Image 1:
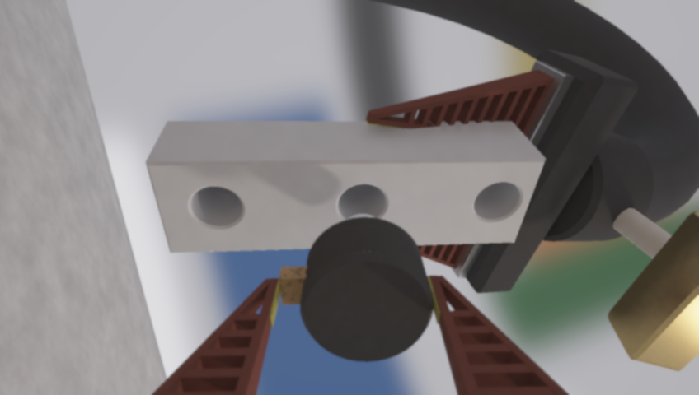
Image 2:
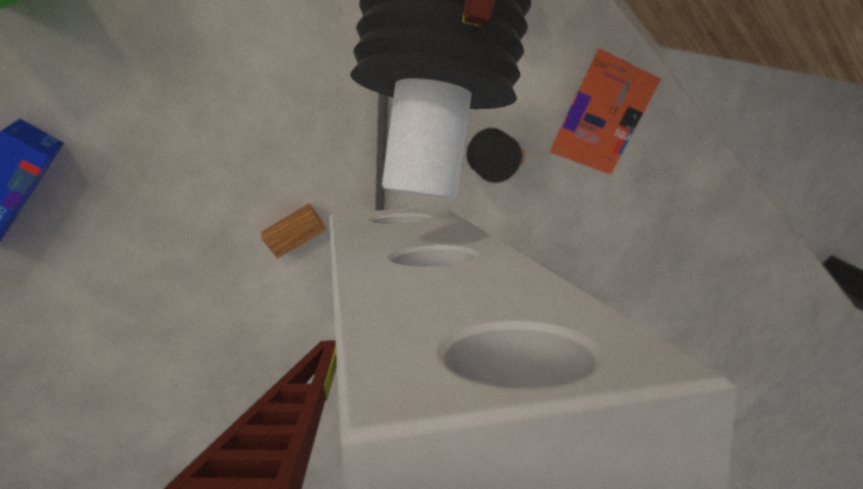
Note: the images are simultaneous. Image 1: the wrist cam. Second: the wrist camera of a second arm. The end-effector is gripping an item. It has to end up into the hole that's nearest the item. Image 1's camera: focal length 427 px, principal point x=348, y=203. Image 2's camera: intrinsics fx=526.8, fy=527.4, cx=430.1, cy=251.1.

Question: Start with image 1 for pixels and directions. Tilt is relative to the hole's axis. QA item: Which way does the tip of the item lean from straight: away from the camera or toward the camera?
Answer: The tip leans 13° away from the camera.
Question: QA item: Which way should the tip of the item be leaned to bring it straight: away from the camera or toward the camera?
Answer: The tip should be leaned 13° toward the camera.
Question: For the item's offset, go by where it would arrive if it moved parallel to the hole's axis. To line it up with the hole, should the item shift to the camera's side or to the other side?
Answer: the camera's side
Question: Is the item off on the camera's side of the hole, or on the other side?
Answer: the other side
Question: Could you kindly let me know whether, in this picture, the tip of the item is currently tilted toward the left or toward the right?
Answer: The tip is tilted toward the right.
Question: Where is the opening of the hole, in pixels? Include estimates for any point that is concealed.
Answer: x=362, y=205
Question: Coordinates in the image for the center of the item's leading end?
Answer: x=362, y=233
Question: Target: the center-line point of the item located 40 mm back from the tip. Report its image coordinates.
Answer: x=366, y=297
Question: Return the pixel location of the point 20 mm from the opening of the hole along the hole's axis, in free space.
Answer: x=368, y=237
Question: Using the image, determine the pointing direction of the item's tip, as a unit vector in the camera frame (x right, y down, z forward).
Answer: [0.00, -0.42, 0.91]
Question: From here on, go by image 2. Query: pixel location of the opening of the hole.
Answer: x=433, y=255
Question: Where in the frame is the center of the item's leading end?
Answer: x=419, y=193
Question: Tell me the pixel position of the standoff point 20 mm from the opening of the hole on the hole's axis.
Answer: x=429, y=171
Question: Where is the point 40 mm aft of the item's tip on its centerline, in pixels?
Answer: x=443, y=21
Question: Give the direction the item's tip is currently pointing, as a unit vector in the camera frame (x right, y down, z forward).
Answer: [-0.14, 0.99, 0.08]
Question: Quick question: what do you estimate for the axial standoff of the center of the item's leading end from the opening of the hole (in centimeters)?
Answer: 1.49 cm
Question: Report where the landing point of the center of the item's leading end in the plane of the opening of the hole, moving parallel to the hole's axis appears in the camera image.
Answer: x=421, y=254
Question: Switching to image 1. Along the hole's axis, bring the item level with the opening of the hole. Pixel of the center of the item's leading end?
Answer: x=357, y=210
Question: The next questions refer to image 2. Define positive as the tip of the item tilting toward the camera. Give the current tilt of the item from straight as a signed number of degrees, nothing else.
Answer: 8
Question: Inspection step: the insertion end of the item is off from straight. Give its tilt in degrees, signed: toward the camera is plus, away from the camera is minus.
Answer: 8°
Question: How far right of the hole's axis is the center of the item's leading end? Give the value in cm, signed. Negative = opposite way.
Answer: -0.27
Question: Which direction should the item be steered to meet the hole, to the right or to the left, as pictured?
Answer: It should be steered to the right.
